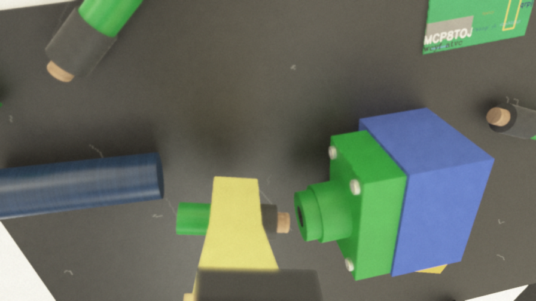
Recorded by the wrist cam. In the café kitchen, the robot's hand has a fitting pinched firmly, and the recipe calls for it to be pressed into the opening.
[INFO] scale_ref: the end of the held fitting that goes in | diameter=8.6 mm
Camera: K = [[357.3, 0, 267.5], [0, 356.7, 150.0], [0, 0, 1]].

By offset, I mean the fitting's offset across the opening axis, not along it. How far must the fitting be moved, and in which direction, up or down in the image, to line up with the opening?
1.7 mm up

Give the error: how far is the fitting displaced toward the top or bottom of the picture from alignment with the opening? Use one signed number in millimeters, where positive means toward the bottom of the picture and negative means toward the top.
+1.7 mm

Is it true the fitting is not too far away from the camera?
Yes

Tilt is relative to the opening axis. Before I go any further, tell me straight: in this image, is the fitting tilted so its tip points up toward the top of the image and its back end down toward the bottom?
No
